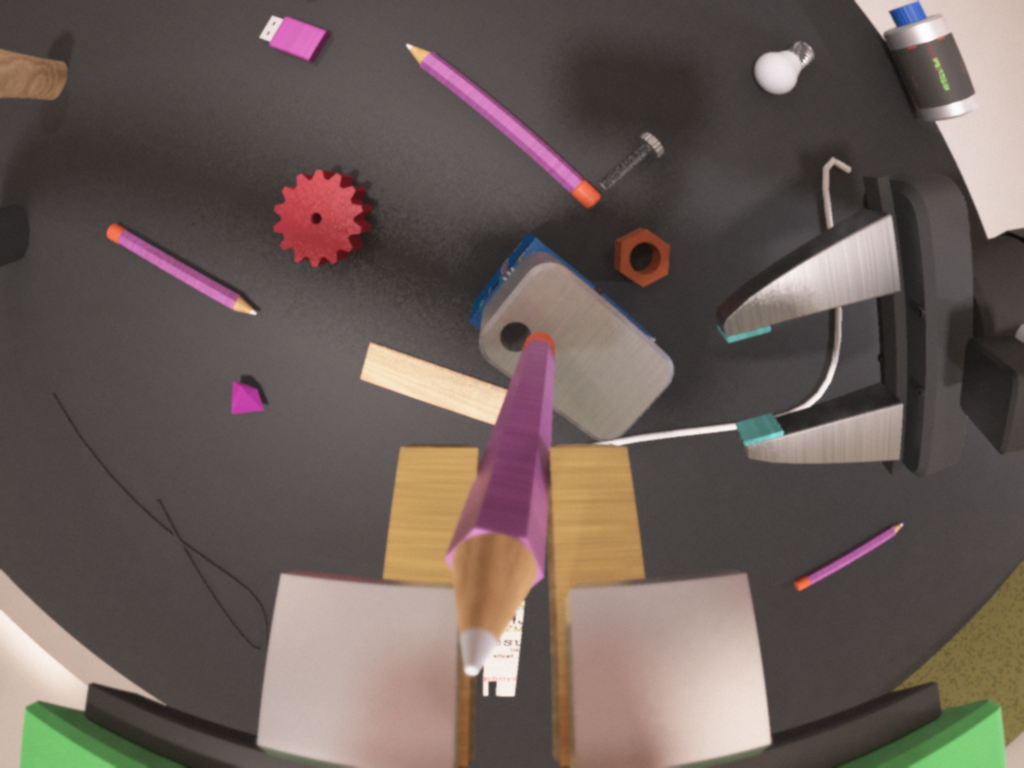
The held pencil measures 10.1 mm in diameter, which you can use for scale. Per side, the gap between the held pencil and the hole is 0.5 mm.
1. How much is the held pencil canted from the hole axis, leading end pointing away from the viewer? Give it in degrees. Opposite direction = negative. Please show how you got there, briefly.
If it were straight, the held pencil would be seen about 18° from end-on
It's seen about 11° from end-on
Its rear end leans 18 - 11 = 7° toward the viewer, so its leading end points away from the viewer
Answer: 7
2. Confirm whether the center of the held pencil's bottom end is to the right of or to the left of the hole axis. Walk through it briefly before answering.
Leading end at (539, 346), hole at (515, 337)
Gap along the axis ≈ 11.9 mm
Pushed straight in, it lands at (536, 336)
Its miss has a component of 20.9 px to the right
Scale that way ≈ 2.86 px/mm
Offset = 20.9 / 2.86 = 7.3 mm
Answer: right
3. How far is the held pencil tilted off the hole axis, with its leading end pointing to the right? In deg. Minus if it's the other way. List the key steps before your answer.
Leading end at (539, 346)
50 mm back along its center line: (531, 389)
If it were straight, that would be at (558, 411)
The difference has a component of 22.5 px to the left
At about 4.45 px/mm, that's 22.5 / 4.45 = 5.1 mm
Its rear end leans asin(5.1 / 50) = 6° that way, so its leading end points to the right
Answer: 6
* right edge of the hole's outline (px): (531, 333)
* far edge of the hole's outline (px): (518, 351)
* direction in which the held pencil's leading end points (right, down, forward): [0.10, -0.27, 0.96]
